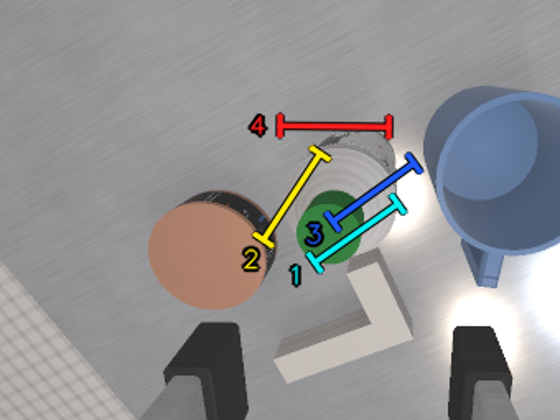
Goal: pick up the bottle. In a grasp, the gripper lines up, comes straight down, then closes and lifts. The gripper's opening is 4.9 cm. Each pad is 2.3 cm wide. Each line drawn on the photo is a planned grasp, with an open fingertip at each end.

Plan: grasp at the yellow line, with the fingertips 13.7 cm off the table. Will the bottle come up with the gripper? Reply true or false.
false
